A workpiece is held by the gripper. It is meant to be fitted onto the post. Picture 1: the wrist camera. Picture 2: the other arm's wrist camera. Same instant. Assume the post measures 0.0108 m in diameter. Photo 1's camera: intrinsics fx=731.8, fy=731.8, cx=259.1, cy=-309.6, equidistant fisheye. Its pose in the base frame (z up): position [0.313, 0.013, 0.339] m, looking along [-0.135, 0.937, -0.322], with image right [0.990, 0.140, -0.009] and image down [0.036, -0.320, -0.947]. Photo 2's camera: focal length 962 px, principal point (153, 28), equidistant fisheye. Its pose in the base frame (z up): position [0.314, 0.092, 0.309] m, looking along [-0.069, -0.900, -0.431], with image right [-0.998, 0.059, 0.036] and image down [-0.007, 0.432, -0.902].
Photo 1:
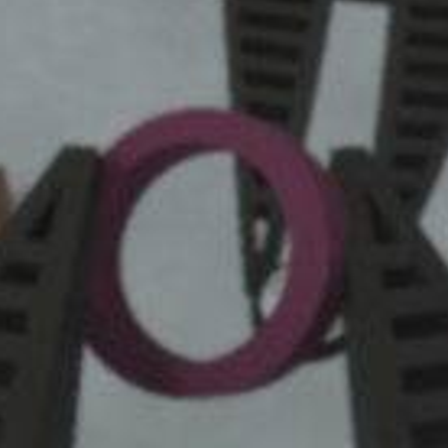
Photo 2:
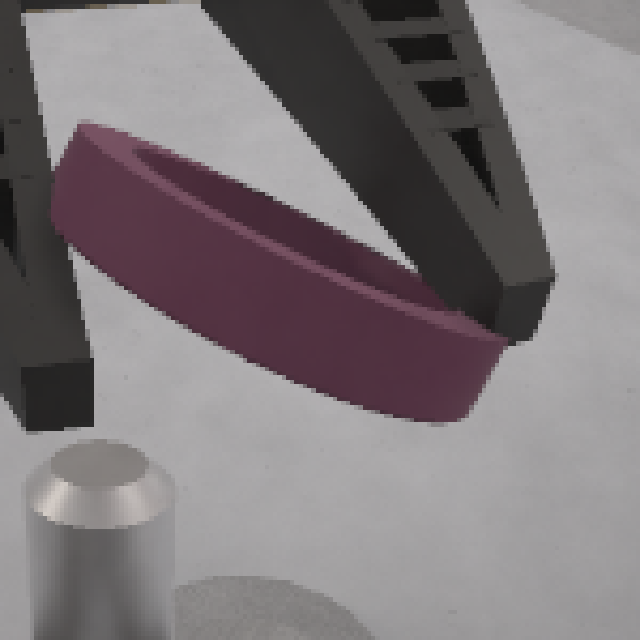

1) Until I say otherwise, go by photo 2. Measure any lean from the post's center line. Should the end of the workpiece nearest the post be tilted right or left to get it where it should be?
right
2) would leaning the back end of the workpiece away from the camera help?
no
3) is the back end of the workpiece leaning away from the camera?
yes
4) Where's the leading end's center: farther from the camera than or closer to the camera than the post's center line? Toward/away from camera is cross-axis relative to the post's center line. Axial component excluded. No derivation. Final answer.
closer
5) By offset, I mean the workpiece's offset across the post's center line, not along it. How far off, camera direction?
2.0 mm too close to the camera.
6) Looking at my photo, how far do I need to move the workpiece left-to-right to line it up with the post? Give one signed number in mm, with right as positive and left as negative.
-10.1 mm
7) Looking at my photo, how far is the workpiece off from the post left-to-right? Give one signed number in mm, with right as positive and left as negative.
+10.1 mm
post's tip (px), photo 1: (309, 301)
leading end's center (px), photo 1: (211, 256)
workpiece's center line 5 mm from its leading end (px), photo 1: (182, 250)
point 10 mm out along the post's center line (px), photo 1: (309, 296)
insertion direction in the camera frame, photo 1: [0.06, 0.77, 0.63]
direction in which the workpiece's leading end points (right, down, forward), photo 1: [0.50, 0.66, 0.56]
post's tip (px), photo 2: (99, 463)
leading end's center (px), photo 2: (256, 303)
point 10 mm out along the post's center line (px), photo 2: (98, 335)
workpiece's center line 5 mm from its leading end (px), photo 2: (292, 234)
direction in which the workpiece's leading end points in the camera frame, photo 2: [-0.45, 0.89, -0.03]
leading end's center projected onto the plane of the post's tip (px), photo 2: (246, 481)
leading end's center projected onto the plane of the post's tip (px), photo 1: (225, 268)
